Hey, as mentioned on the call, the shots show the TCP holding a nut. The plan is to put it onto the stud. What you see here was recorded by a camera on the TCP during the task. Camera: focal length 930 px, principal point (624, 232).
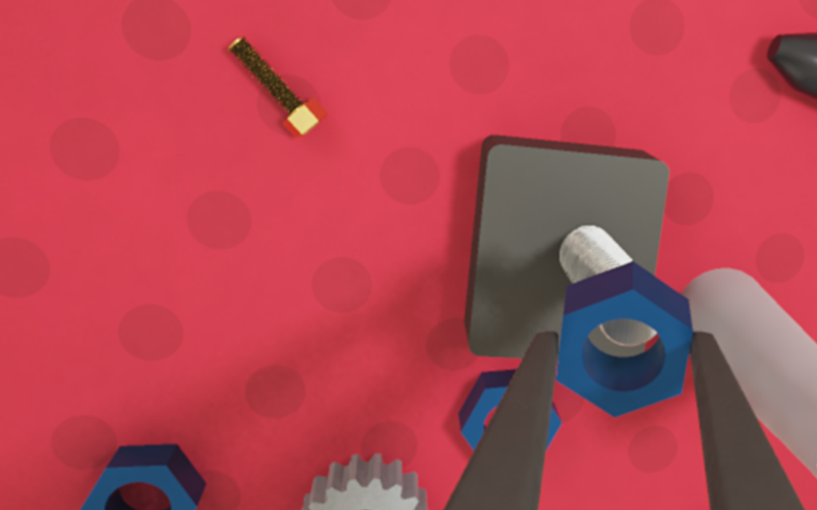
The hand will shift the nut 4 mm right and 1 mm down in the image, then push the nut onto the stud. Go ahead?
No. Swing the nut's tail end 13° right and 10° up in the image, pivoting on its leading end. Then make that move, and slide it straight on.
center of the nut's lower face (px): (623, 322)
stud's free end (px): (632, 313)
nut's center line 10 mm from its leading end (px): (623, 346)
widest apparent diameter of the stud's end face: 65 px
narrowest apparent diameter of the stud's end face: 60 px
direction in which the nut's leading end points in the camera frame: [0.00, -0.39, 0.92]
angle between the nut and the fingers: 0°
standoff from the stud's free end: 8 mm
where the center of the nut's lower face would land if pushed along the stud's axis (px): (615, 311)
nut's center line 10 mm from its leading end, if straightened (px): (634, 338)
